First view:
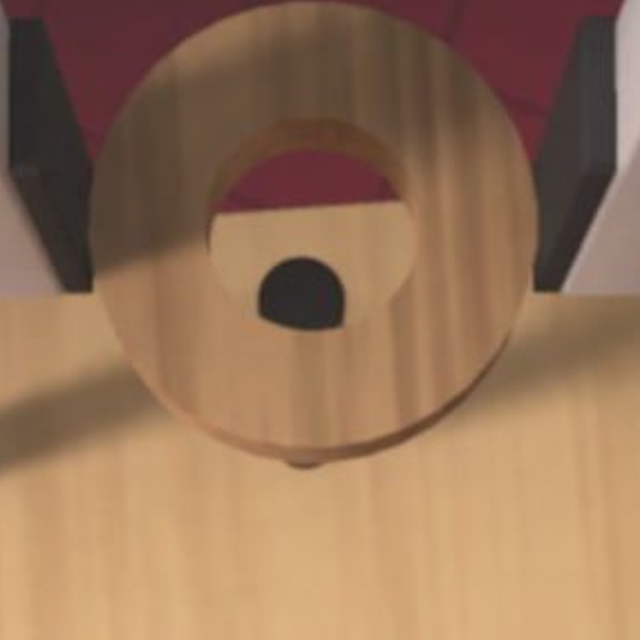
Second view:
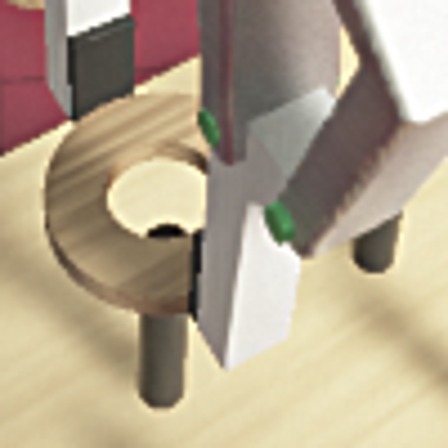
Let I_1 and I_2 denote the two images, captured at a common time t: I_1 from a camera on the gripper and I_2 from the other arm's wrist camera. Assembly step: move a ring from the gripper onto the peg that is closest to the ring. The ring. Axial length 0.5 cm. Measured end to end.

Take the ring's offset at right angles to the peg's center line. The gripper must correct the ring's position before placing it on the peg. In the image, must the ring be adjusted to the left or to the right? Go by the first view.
To the left
